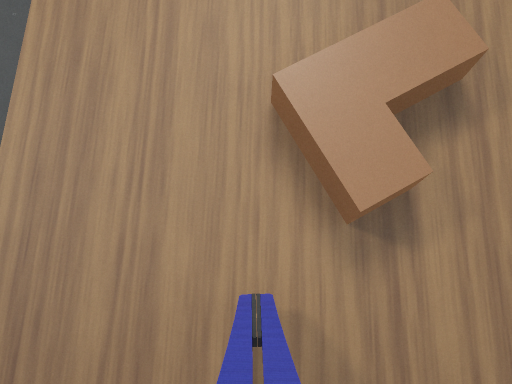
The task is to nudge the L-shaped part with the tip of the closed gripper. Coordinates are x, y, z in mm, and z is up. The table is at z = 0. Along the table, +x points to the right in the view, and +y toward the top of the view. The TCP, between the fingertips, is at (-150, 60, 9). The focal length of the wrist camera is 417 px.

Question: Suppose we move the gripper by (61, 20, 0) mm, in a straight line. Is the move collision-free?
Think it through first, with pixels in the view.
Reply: Path of the gripper's tip: (256, 298) to (433, 238)
Height above the table: 9 mm to 9 mm
Nothing is in the way.
Answer: Yes.

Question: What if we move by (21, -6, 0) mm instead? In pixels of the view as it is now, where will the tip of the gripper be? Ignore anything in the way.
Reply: (320, 318)

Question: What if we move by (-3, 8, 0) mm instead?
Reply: (247, 274)

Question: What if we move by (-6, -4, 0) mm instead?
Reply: (237, 310)
